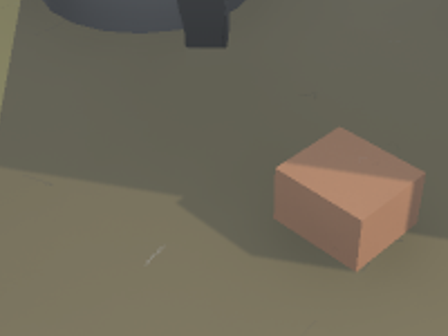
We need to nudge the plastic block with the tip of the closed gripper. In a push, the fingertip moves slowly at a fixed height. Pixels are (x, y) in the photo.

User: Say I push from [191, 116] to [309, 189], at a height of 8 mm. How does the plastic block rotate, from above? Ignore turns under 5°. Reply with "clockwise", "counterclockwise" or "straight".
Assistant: counterclockwise
